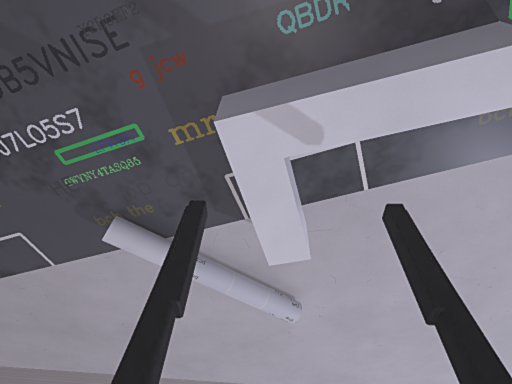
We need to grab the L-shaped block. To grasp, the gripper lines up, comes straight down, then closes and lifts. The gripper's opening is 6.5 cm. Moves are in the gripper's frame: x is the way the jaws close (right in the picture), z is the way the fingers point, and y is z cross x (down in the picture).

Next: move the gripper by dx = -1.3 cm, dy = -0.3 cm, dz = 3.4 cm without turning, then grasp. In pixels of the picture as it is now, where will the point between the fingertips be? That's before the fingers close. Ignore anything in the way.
(262, 155)

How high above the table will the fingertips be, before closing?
1.8 cm

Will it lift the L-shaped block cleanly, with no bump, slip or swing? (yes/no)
yes
